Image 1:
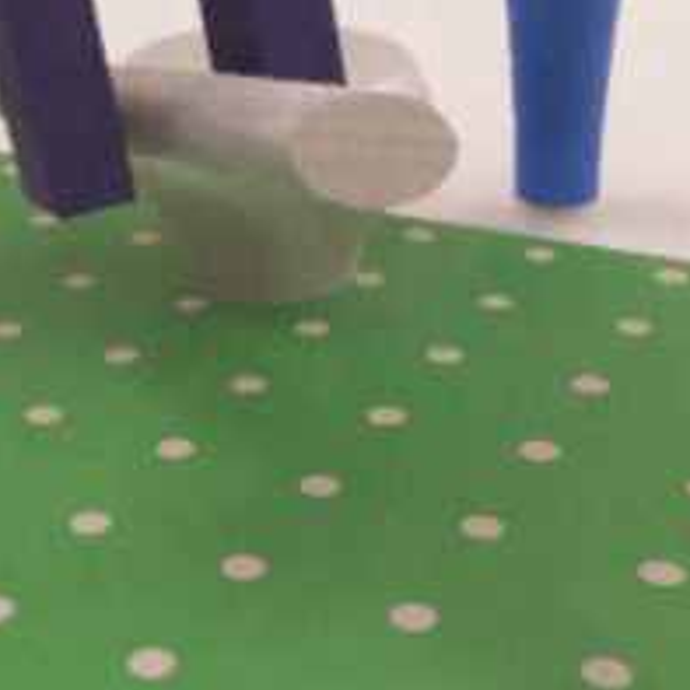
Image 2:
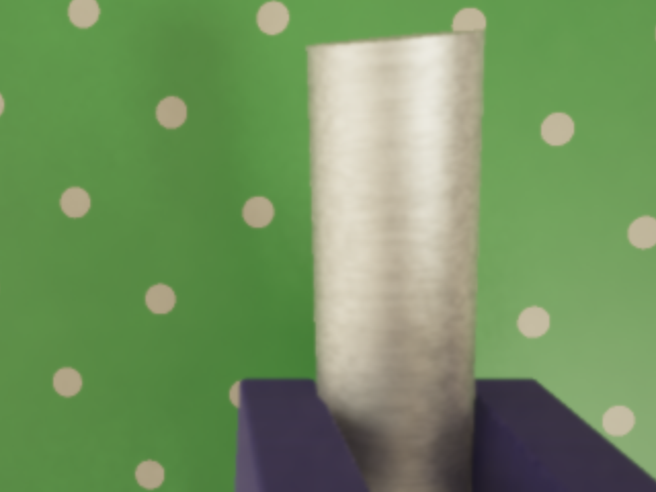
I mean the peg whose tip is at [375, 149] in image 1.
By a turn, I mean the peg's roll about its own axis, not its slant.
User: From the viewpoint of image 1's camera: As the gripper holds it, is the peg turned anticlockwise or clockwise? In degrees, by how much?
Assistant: clockwise, 15.9°
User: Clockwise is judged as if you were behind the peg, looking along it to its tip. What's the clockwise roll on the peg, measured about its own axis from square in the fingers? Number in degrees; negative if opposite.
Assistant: -15.9
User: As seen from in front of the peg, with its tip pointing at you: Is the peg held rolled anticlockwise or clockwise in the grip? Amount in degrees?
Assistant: clockwise, 15.9°
